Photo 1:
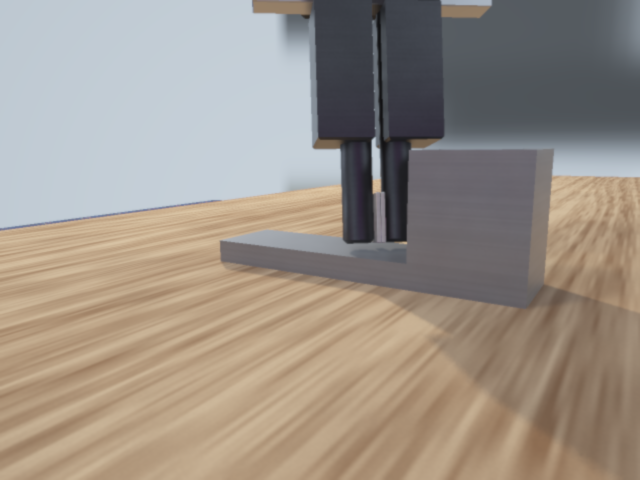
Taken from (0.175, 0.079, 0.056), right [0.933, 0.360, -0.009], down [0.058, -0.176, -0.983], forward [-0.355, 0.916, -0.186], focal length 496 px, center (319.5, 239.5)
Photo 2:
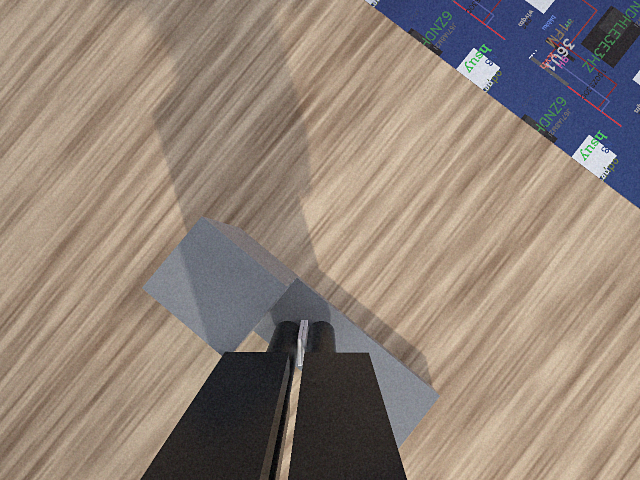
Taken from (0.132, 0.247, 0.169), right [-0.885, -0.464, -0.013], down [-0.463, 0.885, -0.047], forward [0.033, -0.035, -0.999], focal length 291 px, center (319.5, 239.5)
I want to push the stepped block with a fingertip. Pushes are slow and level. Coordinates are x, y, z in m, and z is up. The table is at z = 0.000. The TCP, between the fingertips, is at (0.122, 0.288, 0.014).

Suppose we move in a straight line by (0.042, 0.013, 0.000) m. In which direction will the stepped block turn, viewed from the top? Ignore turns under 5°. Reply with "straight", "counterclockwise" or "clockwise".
clockwise
